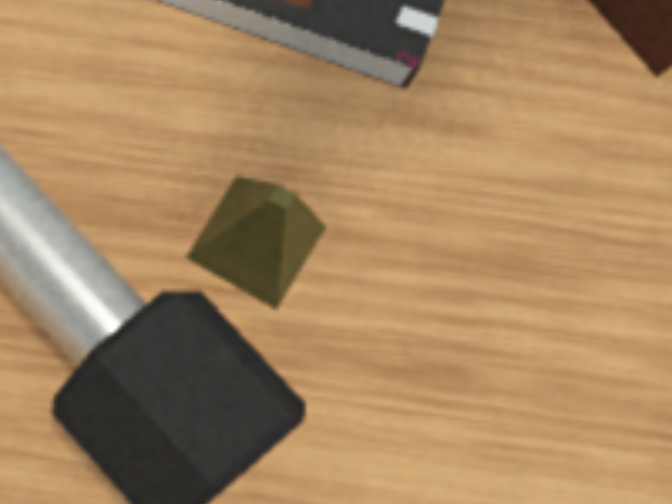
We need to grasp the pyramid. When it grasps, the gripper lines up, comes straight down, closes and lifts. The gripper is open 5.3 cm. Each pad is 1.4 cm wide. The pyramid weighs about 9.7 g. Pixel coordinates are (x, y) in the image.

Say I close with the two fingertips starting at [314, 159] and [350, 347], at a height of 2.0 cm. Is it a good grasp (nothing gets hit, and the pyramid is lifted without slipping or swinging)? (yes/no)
no
